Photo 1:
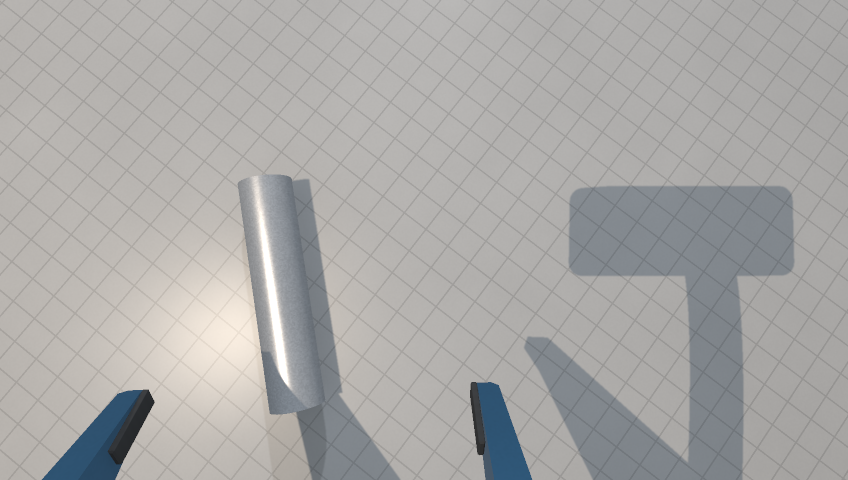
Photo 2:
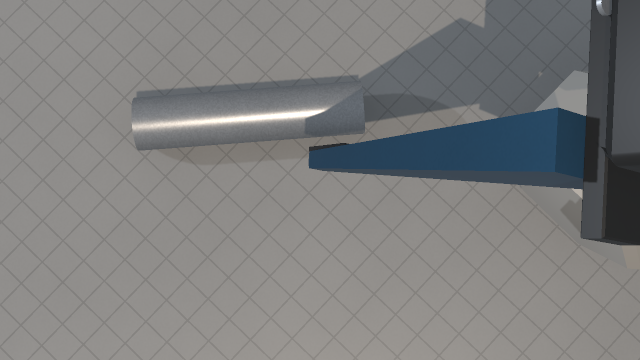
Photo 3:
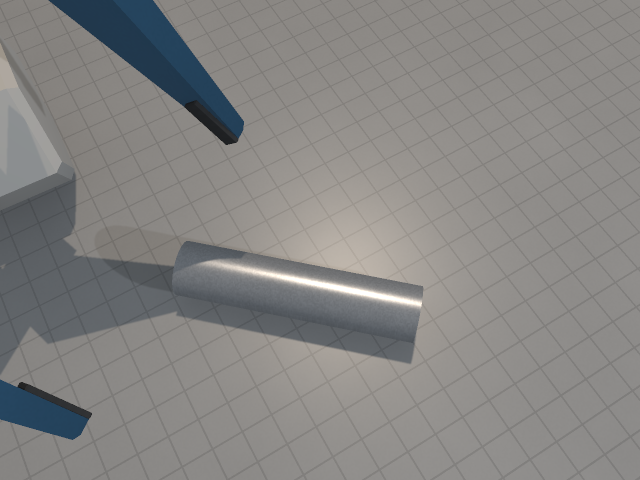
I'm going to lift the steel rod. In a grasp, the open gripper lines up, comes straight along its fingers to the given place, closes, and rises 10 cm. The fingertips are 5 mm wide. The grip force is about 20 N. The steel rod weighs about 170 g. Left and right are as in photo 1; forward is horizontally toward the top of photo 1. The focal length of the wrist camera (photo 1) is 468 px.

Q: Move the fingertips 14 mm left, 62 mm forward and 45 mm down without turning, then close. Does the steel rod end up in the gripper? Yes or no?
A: Yes

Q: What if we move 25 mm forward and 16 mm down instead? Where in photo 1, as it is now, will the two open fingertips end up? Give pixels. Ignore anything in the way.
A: (188, 291) and (462, 286)

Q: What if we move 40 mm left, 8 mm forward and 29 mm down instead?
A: (77, 346) and (331, 341)

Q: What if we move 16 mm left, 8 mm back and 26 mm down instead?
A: (145, 403) and (407, 396)
